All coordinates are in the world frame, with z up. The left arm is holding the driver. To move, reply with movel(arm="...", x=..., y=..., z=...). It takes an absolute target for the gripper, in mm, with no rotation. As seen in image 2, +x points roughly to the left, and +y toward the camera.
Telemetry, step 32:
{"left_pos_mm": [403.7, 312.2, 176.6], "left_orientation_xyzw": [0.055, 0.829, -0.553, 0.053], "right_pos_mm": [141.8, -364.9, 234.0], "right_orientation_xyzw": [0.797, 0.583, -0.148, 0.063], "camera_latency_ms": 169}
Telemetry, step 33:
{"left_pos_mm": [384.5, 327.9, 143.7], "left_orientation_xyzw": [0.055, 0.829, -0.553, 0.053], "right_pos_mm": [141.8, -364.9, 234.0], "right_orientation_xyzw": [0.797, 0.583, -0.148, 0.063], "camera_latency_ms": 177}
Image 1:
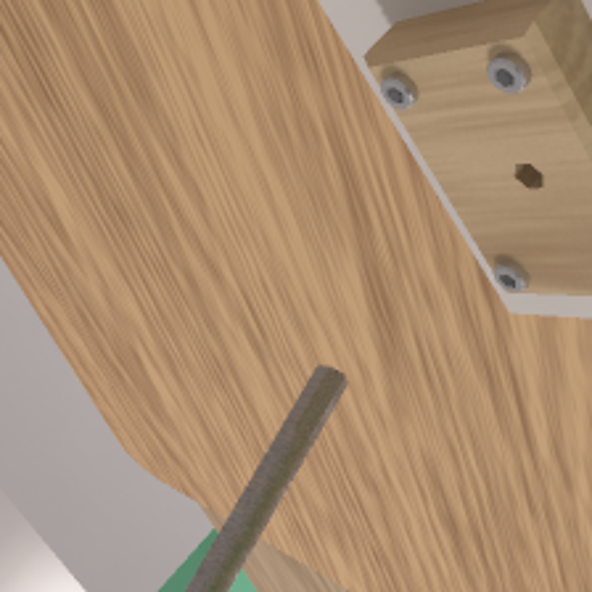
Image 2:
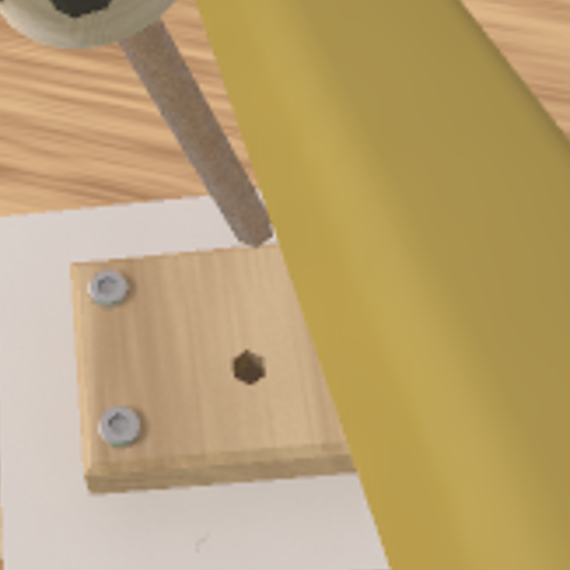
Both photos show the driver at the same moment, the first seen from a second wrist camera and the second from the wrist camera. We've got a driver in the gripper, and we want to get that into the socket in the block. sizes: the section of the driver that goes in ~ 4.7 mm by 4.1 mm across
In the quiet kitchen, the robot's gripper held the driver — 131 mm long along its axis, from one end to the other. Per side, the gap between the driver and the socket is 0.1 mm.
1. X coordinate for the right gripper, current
141.8
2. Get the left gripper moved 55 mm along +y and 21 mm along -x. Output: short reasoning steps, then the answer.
Now at [384.5, 327.9, 143.7]
Move by [-21.0, 55.0, 0.0]
x: 384.5 - 21.0 = 363.5
y: 327.9 + 55.0 = 382.9
z: 143.7 + 0.0 = 143.7
=> movel(arm="left", x=363.5, y=382.9, z=143.7)
